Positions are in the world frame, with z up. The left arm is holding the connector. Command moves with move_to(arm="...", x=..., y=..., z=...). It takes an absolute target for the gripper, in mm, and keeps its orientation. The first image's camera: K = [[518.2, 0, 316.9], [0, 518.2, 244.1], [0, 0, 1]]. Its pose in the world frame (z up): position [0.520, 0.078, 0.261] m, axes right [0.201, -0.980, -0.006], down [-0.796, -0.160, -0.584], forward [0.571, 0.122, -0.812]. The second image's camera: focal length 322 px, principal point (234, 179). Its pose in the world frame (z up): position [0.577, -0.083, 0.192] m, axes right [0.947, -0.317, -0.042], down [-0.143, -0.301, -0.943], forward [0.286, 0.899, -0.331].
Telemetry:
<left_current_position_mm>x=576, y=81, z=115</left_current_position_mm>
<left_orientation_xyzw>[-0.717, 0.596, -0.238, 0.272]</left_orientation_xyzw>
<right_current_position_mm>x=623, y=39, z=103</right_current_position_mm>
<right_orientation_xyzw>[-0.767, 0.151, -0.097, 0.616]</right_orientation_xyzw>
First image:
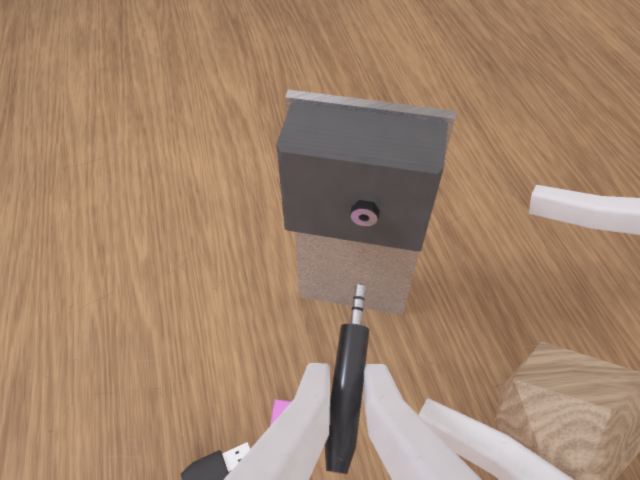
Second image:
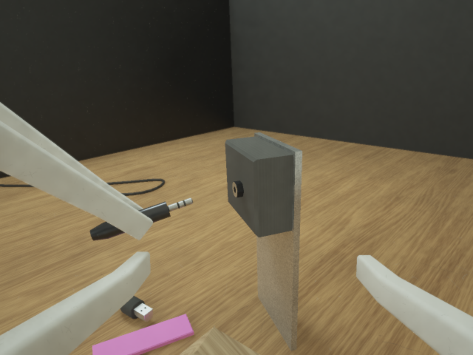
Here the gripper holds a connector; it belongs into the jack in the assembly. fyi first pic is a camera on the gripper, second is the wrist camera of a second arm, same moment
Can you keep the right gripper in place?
move_to(arm="right", x=623, y=39, z=103)
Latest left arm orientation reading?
[-0.717, 0.596, -0.238, 0.272]
